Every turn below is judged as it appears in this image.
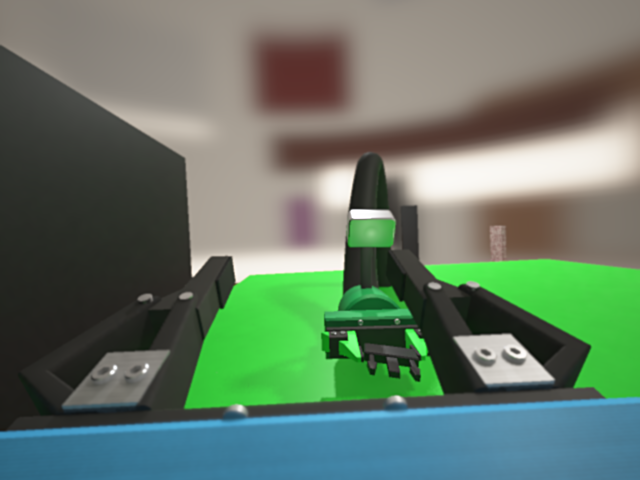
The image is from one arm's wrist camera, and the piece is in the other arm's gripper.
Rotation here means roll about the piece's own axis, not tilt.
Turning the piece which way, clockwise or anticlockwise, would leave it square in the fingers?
Anticlockwise

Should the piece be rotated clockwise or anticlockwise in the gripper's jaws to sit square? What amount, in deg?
Anticlockwise, 6.5°
